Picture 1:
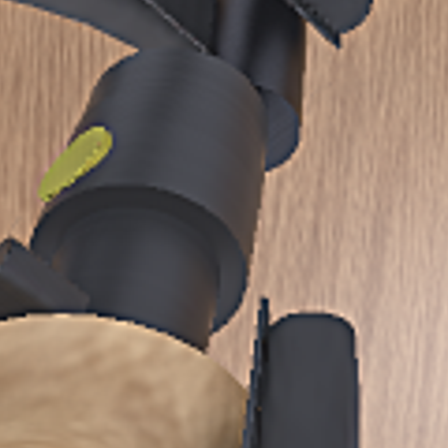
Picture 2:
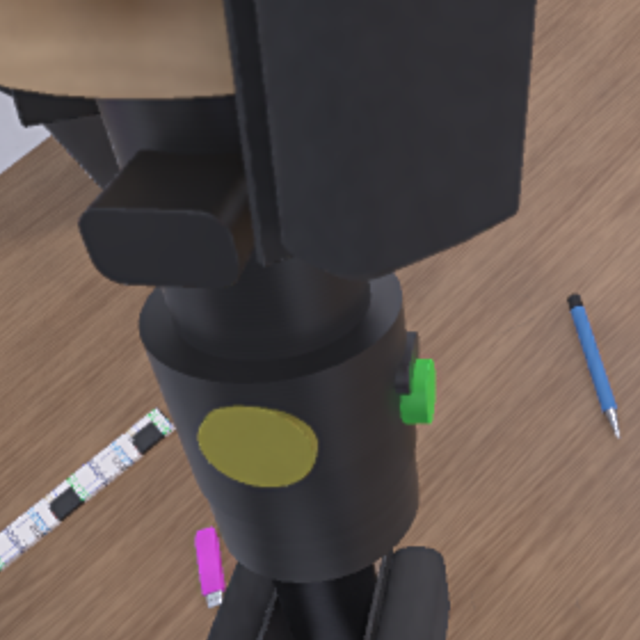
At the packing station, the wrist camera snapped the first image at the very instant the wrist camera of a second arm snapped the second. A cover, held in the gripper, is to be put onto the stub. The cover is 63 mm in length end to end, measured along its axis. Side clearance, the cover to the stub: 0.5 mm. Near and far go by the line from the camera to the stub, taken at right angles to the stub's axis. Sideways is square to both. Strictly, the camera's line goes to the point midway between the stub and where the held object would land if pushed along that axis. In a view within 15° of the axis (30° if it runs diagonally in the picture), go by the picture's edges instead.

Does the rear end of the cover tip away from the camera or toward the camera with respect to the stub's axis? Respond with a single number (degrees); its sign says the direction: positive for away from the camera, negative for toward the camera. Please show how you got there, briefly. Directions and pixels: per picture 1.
If it were straight, the cover would be seen about 34° from end-on
It's seen about 35° from end-on
Its rear end leans 35 - 34 = 1° away from the camera, so its leading end points toward the camera
Answer: 1
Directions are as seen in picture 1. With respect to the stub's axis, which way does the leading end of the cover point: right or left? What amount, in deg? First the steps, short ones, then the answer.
Leading end at (179, 123)
30 mm back along its center line: (131, 296)
If it were straight, that would be at (142, 293)
The difference has a component of 10.6 px left
At about 10.55 px/mm, that's 10.6 / 10.55 = 1.0 mm
Its rear end leans asin(1.0 / 30) = 2° that way, so its leading end points right
Answer: right, 2°
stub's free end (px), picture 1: (246, 130)
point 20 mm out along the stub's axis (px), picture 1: (232, 236)
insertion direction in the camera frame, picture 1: [-0.06, -0.54, 0.84]
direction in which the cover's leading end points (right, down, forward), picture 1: [-0.02, -0.55, 0.83]
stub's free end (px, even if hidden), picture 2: (292, 466)
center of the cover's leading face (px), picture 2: (322, 503)
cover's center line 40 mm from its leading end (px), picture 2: (238, 147)
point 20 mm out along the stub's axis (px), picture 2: (248, 323)
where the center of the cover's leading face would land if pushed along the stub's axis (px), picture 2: (323, 507)
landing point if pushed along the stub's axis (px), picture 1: (179, 120)
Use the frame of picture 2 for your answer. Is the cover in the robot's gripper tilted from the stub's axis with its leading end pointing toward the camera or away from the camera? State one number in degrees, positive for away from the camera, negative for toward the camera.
2
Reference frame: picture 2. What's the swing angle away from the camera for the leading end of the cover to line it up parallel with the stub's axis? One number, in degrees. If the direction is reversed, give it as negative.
-2
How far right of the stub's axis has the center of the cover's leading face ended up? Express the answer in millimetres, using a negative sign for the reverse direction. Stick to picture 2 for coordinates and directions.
1.9
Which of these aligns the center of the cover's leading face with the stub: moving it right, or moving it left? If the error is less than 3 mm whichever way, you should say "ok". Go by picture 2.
ok
